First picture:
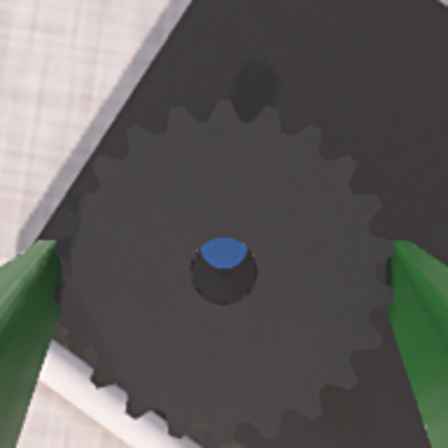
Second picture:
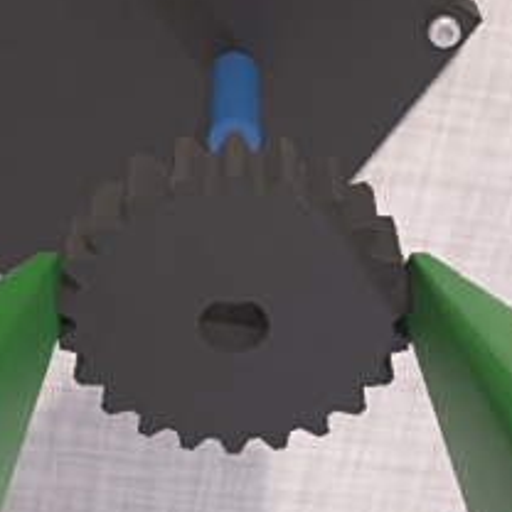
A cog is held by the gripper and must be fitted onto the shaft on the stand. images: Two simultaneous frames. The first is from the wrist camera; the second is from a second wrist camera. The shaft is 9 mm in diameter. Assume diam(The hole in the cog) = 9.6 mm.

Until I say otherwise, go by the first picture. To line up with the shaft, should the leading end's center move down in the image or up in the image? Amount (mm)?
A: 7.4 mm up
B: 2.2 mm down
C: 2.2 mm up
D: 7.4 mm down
C
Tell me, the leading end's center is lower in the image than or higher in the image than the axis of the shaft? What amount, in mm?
Lower, 2.2 mm
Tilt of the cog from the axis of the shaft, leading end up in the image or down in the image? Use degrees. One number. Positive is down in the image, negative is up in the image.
1
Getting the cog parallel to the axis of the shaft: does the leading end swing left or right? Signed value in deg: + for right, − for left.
0
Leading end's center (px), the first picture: (223, 269)
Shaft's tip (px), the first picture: (223, 244)
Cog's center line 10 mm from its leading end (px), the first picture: (223, 271)
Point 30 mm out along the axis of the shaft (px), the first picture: (223, 251)
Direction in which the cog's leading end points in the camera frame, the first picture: [0.00, 0.05, 1.00]
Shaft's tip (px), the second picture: (233, 141)
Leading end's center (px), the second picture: (234, 277)
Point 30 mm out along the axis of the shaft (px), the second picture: (233, 235)
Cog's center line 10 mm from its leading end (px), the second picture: (233, 321)
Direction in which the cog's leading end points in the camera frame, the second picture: [0.00, -0.54, 0.84]
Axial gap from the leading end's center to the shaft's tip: 44.2 mm
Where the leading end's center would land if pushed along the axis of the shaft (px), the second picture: (234, 130)
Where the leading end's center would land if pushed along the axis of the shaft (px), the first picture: (223, 256)
